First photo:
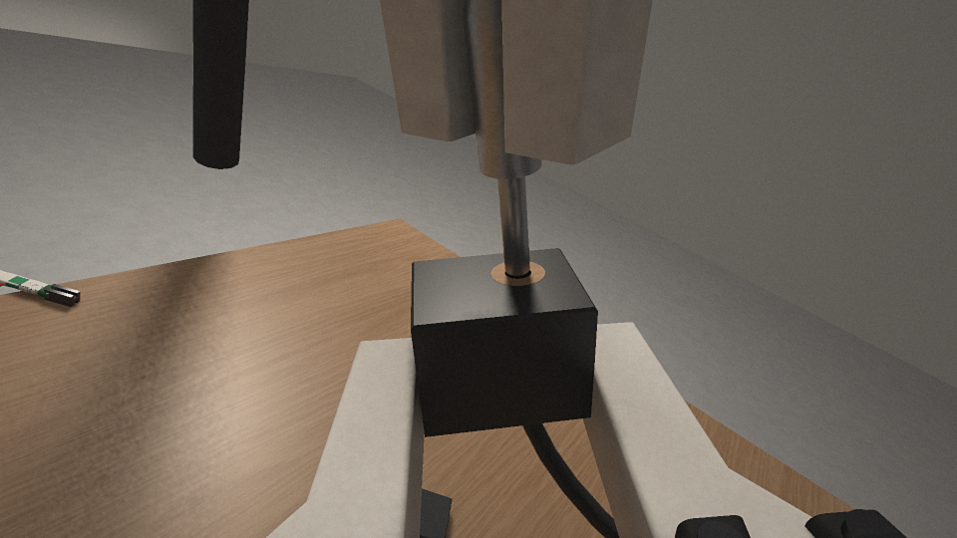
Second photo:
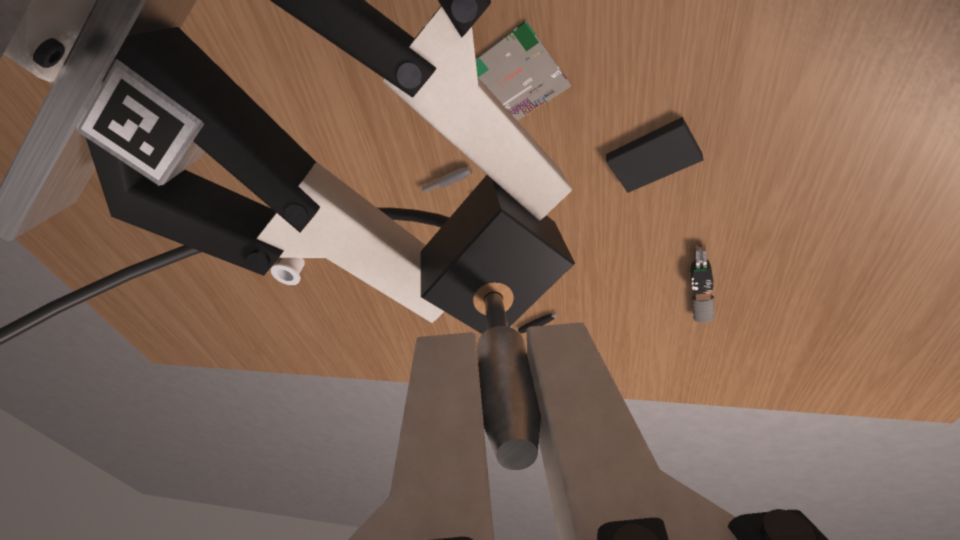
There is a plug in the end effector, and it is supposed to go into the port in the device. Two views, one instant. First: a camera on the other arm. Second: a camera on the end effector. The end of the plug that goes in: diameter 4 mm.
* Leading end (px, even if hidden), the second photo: (493, 299)
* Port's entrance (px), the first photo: (518, 272)
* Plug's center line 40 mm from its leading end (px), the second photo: (513, 431)
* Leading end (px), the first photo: (517, 271)
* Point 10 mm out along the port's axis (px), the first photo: (516, 214)
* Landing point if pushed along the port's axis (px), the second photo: (493, 299)
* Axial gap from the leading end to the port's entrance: 0.3 mm
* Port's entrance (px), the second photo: (493, 299)
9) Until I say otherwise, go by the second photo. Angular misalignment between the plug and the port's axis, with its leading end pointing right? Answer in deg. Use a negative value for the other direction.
1.4
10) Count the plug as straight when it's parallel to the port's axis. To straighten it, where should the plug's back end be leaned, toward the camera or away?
It should be leaned away from the camera.
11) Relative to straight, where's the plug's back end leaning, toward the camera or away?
It's leaning toward the camera.
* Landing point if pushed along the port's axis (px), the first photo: (517, 273)
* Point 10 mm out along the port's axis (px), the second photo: (499, 328)
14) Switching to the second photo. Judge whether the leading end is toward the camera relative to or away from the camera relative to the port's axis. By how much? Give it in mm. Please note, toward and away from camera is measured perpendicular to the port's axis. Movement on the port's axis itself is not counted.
Toward, 0.1 mm
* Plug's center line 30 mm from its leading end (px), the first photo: (504, 77)
